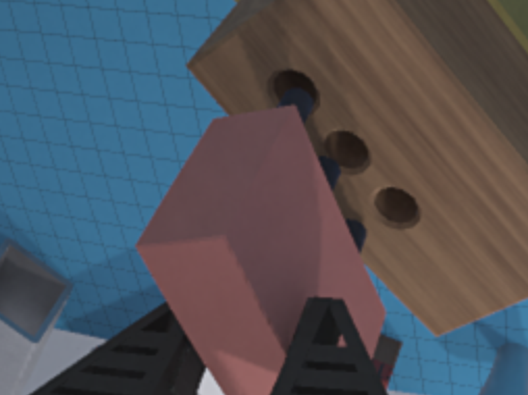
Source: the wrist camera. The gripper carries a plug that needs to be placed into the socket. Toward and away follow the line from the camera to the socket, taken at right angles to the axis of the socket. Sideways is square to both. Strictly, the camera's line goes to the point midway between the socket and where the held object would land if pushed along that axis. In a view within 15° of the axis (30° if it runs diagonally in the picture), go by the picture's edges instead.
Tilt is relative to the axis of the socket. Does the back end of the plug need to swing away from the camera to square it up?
Yes
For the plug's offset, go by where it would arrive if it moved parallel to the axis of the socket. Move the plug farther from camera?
No
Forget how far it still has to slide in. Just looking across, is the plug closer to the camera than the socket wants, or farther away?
farther away
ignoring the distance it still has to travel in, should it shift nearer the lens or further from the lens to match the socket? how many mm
nearer the lens, 3.5 mm
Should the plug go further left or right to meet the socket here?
right
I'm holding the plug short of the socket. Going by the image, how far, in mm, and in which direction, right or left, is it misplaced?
1.3 mm, left
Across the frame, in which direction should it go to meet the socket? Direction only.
right
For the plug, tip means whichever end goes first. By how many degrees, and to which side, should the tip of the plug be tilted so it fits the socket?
2° to the right
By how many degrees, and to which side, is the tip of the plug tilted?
2° to the left
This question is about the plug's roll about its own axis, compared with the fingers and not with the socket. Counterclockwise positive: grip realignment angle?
-7°
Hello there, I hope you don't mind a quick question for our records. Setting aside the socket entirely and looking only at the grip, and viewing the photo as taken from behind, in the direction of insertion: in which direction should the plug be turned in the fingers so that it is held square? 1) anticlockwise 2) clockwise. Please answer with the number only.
2
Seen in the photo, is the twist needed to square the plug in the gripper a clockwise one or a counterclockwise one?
It's a clockwise twist.
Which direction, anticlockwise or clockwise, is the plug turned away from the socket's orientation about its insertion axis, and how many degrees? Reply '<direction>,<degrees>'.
clockwise,22
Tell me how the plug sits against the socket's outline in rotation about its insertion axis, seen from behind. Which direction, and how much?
Clockwise, 22 degrees
